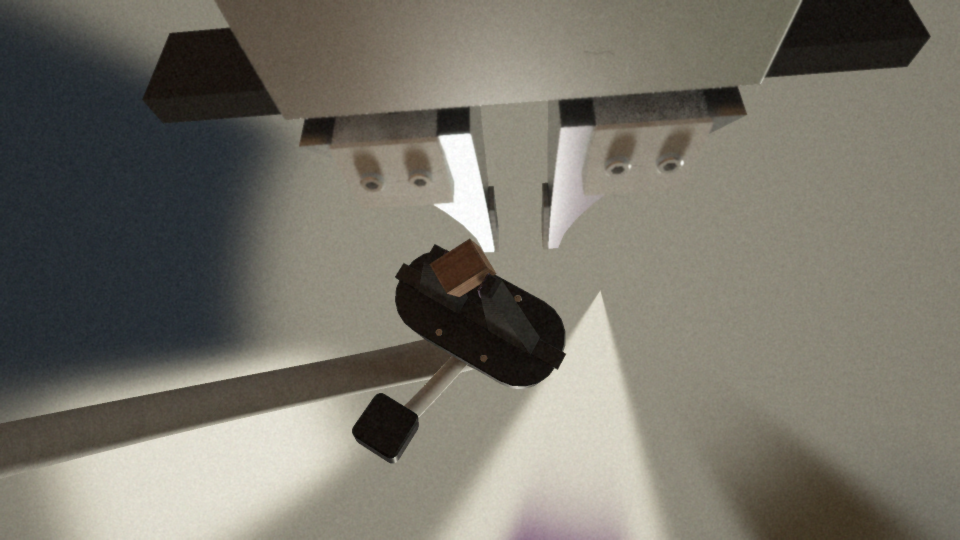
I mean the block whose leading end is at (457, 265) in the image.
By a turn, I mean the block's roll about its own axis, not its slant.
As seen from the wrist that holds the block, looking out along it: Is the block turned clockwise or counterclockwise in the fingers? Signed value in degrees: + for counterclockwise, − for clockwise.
+30

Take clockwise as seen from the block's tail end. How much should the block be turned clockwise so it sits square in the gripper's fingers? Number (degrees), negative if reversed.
+30

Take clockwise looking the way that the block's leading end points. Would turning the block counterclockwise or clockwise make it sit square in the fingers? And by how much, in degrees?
30° clockwise

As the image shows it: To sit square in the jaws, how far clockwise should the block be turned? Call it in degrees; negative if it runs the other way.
-30
